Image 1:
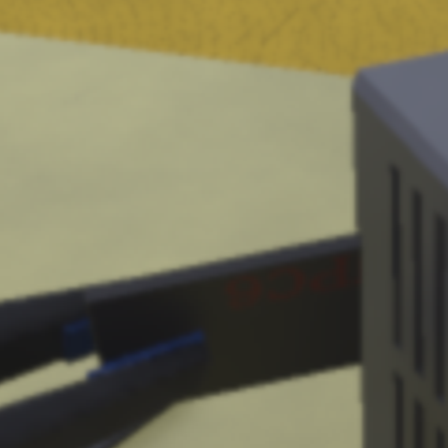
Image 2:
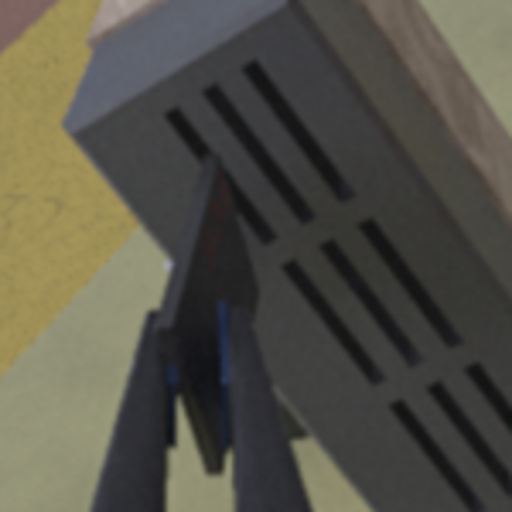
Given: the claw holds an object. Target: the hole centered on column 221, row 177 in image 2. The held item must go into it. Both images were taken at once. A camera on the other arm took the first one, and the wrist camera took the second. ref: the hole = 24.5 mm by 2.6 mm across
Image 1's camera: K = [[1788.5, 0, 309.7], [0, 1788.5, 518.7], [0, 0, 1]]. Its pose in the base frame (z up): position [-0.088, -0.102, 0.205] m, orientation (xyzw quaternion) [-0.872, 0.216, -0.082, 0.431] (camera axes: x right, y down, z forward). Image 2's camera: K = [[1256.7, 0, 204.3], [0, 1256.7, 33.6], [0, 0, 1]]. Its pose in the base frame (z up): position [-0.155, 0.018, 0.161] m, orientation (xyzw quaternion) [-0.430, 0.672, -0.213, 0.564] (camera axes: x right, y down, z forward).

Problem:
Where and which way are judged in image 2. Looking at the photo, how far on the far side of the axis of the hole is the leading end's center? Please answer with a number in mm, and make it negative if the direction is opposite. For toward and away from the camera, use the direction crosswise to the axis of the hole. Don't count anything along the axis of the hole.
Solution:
4.6

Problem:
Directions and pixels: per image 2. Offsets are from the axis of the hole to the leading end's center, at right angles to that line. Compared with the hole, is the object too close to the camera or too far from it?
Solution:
Too far

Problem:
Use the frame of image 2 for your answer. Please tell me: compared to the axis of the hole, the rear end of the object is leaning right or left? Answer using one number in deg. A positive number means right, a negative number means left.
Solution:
-4

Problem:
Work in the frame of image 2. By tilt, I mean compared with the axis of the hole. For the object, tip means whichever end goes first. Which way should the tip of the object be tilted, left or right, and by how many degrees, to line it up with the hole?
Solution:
Left, 4 degrees

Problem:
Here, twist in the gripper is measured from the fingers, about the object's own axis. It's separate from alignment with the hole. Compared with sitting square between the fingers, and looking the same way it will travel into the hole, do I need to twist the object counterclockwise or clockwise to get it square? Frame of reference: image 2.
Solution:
clockwise

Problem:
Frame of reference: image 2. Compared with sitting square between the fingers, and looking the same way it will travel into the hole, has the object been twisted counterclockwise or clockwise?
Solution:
counterclockwise

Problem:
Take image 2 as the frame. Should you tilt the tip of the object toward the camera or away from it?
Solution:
away

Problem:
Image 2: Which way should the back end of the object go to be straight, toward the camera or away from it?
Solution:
Toward the camera, by 8°.

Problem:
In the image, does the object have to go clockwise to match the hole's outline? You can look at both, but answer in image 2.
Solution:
No.
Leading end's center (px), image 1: [360, 301]
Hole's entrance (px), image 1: [396, 261]
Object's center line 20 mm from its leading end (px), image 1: [196, 335]
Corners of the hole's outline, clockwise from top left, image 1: [390, 162], [399, 171], [402, 354], [394, 343]
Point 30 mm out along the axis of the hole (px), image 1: [153, 316]
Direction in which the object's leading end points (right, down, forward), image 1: [0.97, -0.21, 0.10]
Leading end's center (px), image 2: [233, 225]
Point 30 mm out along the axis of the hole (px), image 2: [200, 306]
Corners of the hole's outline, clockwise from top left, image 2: [162, 114], [177, 105], [279, 238], [264, 246]
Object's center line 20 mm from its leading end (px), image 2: [207, 330]
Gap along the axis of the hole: 4.3 mm
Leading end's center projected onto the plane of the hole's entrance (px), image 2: [235, 208]
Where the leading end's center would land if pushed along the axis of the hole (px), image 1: [393, 293]
